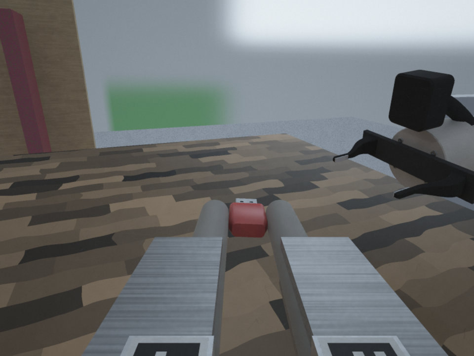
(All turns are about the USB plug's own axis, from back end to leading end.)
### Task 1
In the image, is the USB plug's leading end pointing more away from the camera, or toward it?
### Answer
away
